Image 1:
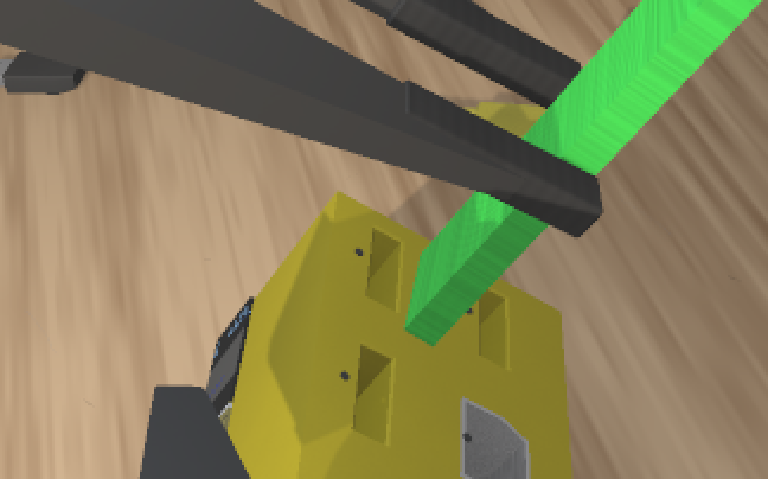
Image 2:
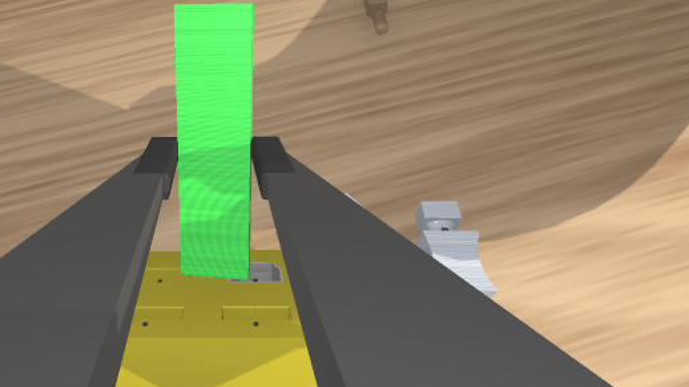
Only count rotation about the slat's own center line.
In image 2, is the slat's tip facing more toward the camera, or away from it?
Away

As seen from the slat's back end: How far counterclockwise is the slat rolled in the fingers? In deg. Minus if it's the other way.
-9

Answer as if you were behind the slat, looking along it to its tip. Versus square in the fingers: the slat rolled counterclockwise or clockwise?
Clockwise
